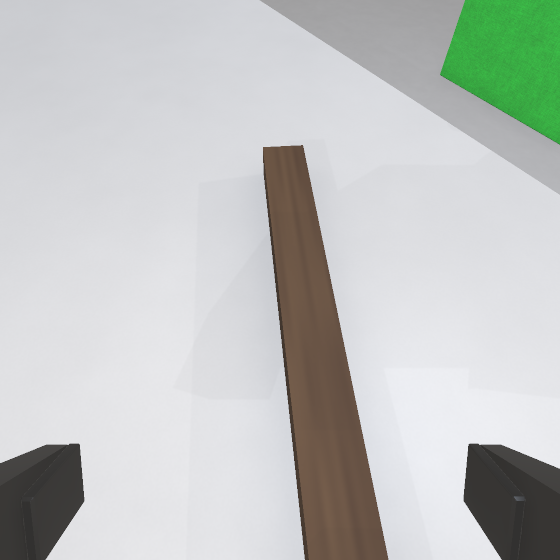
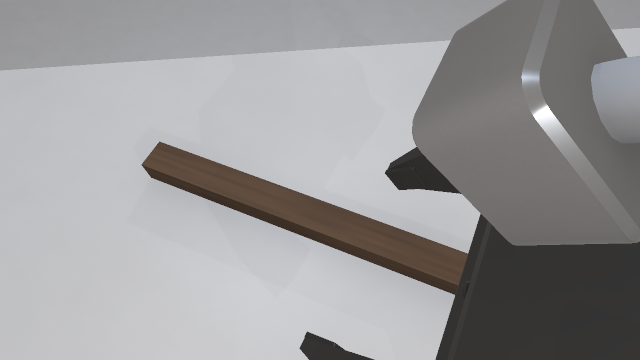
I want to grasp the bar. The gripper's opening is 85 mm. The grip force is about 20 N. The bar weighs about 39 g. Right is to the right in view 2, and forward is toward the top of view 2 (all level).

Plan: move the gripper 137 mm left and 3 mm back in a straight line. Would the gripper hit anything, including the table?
No.
